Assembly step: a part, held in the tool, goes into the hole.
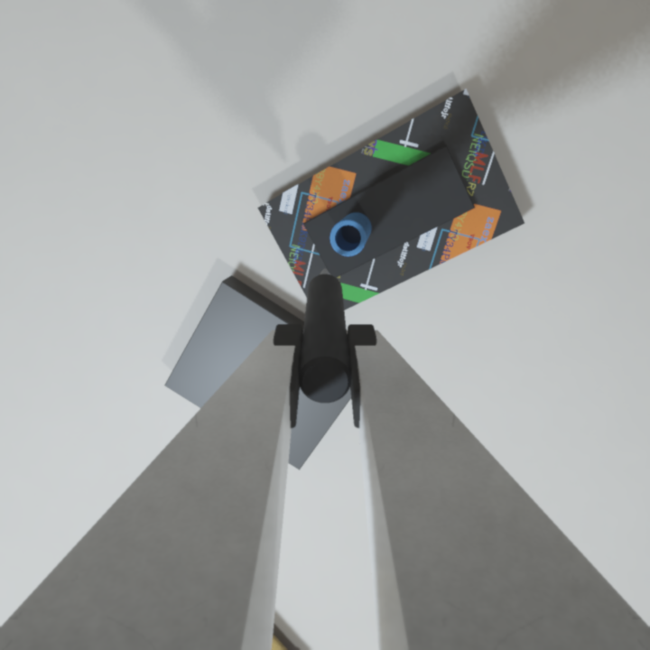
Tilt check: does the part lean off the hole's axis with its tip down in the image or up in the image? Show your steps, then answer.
Tip at (324, 271)
50 mm back along its center line: (324, 310)
If it were straight, that would be at (304, 297)
The difference has a component of 12.7 px down in the image
At about 2.72 px/mm, that's 12.7 / 2.72 = 4.7 mm
Its back end leans asin(4.7 / 50) = 5° that way, so its tip points up in the image
Answer: up
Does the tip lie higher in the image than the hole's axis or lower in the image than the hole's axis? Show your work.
Tip at (324, 271), hole at (347, 238)
Gap along the axis ≈ 11.4 mm
Pushed straight in, it lands at (328, 266)
Its miss has a component of 28.7 px down in the image
Scale that way ≈ 2.15 px/mm
Offset = 28.7 / 2.15 = 13.3 mm
Answer: lower
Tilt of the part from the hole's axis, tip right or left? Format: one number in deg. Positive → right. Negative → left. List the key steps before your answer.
Tip at (324, 271)
50 mm back along its center line: (324, 310)
If it were straight, that would be at (304, 297)
The difference has a component of 19.8 px right
At about 2.77 px/mm, that's 19.8 / 2.77 = 7.1 mm
Its back end leans asin(7.1 / 50) = 8° that way, so its tip points left
Answer: -8
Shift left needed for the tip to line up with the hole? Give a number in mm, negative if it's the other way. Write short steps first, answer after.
Tip at (324, 271), hole at (347, 238)
Gap along the axis ≈ 11.4 mm
Pushed straight in, it lands at (328, 266)
Its miss has a component of 19.3 px left
Scale that way ≈ 2.14 px/mm
Offset = 19.3 / 2.14 = 9.0 mm
Answer: -9.0
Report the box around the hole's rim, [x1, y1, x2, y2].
[335, 225, 360, 251]
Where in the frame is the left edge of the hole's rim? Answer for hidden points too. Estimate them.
(334, 238)
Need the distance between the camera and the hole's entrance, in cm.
23.6 cm
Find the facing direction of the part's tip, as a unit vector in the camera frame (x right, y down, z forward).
[0.00, -0.38, 0.93]
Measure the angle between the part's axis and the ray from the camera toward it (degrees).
16
